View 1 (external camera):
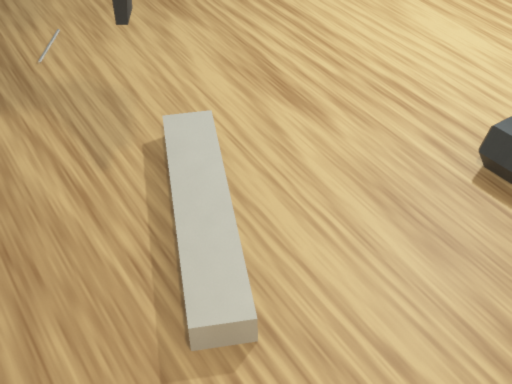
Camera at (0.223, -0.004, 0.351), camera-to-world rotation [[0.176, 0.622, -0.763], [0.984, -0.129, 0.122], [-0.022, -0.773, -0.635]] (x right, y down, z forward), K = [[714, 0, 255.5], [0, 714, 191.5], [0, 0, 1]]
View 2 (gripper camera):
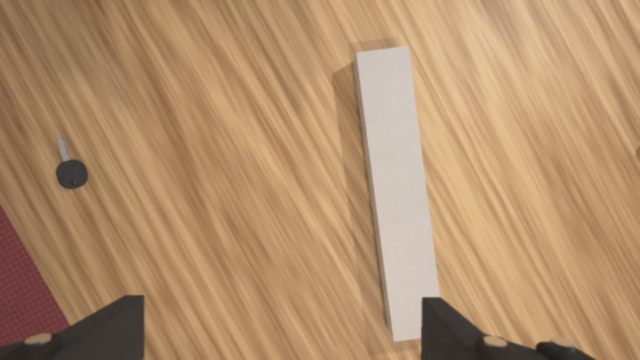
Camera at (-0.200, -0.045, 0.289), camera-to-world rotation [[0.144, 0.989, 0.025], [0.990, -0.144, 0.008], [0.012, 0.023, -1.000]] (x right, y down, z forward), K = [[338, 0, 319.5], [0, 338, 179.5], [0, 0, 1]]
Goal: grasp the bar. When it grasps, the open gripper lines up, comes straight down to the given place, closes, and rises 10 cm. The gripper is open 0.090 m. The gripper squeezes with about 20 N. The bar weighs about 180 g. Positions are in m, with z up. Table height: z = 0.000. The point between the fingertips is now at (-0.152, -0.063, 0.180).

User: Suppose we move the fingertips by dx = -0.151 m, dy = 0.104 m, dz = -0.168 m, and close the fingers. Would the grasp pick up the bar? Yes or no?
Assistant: No

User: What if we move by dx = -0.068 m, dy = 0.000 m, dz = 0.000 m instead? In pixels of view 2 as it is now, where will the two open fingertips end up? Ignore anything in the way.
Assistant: (111, 117) and (392, 121)
